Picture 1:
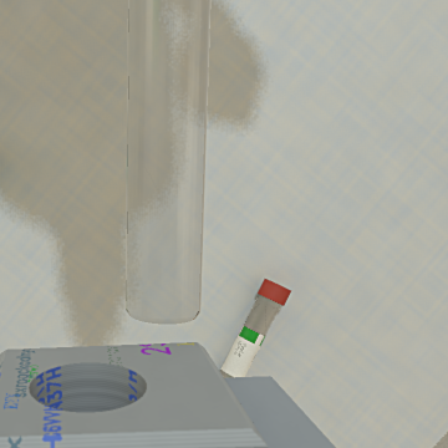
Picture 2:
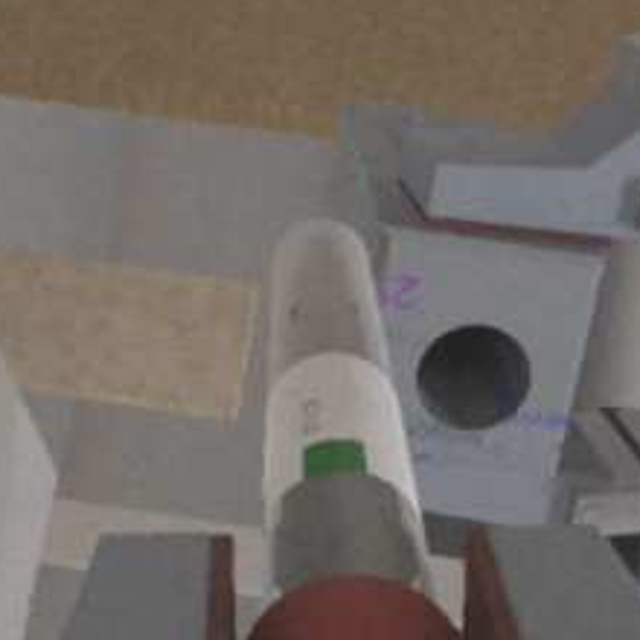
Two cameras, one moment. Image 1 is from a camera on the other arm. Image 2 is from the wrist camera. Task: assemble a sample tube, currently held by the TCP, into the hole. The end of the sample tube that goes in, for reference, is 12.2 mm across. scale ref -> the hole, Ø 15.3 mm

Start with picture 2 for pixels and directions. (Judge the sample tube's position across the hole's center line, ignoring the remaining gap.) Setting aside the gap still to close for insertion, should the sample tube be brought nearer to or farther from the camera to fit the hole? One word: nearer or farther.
farther

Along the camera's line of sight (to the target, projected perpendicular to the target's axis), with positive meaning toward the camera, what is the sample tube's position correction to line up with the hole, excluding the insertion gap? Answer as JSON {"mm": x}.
{"mm": -22}

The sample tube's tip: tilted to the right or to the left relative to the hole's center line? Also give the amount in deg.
Right, 1 degree

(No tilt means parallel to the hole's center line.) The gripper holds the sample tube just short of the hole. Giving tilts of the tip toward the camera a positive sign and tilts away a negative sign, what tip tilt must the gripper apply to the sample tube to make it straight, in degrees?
+2°

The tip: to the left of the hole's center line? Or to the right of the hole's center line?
Left
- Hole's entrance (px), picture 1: [87, 385]
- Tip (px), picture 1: [162, 314]
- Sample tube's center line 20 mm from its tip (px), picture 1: [165, 193]
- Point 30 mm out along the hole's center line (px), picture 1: [79, 151]
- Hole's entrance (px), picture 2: [473, 378]
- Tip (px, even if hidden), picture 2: [320, 262]
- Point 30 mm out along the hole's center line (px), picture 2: [512, 480]
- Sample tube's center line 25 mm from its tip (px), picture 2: [325, 324]
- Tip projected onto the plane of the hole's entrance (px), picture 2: [320, 258]
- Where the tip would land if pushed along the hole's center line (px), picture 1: [162, 324]
